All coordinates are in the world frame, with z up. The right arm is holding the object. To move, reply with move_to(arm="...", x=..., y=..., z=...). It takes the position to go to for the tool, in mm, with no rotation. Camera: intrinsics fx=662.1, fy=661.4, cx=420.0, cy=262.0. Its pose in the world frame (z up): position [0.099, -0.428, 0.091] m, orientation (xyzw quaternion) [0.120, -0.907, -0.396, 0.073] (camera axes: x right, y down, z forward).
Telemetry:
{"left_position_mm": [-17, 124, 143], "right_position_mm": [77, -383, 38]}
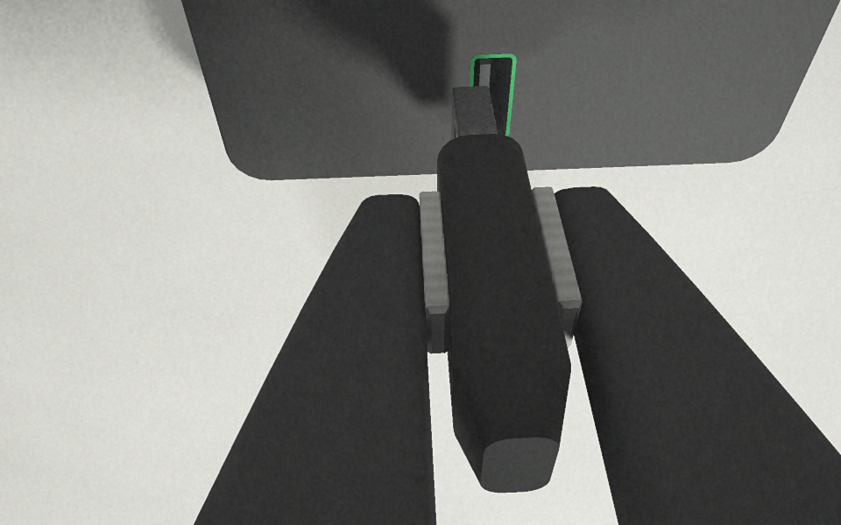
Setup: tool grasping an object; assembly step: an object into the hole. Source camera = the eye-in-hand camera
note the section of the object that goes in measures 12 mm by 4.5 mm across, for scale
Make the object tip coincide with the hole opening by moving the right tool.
move_to(arm="right", x=74, y=-384, z=32)
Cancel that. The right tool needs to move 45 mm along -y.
move_to(arm="right", x=77, y=-428, z=38)
